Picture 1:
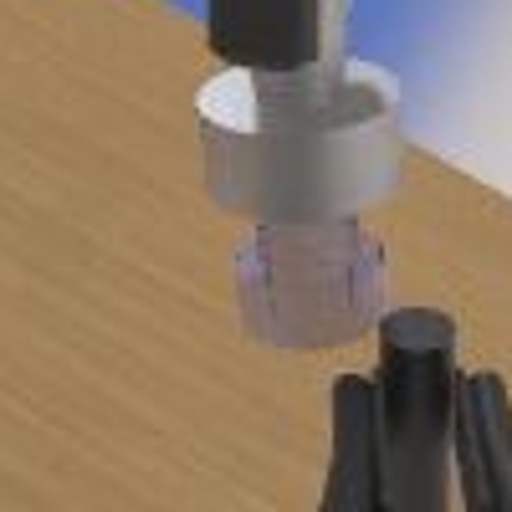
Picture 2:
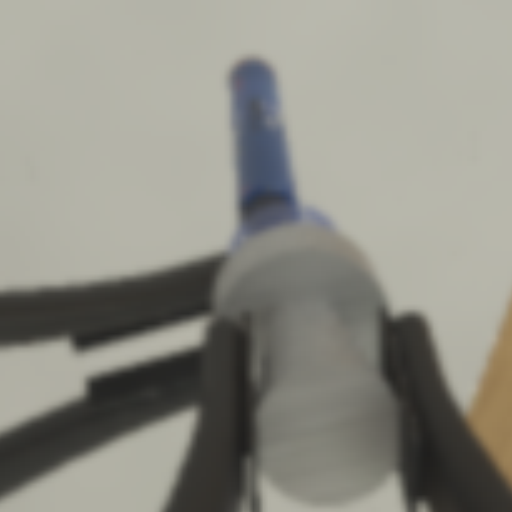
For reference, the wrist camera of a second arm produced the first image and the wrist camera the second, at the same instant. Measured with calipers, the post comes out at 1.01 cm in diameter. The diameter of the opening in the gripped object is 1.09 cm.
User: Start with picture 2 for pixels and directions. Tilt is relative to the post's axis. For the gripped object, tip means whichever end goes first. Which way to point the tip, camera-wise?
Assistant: Toward the camera.

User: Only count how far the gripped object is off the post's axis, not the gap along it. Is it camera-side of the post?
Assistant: Yes.

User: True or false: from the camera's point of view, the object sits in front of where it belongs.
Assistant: True

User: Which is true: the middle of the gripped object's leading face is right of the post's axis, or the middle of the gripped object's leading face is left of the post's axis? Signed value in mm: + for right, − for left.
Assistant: 2

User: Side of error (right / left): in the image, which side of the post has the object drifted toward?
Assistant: Right

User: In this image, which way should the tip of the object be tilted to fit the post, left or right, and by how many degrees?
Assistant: Right, 2 degrees

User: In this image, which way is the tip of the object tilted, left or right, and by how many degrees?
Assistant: Left, 2 degrees
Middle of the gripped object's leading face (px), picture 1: (313, 311)
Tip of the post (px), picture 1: (417, 328)
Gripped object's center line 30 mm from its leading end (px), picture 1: (299, 102)
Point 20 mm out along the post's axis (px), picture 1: (418, 192)
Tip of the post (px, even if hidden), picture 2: (283, 337)
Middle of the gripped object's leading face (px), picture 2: (286, 259)
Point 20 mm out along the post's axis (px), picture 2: (290, 394)
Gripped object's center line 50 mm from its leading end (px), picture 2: (318, 390)
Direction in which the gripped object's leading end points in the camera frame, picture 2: [-0.03, -0.21, 0.98]
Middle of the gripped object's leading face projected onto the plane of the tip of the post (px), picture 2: (286, 257)
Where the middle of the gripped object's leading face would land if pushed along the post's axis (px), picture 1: (313, 315)

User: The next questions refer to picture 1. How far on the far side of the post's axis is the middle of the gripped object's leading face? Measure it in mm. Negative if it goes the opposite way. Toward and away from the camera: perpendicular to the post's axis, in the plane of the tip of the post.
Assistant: 3

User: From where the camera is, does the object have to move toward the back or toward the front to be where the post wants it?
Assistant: front
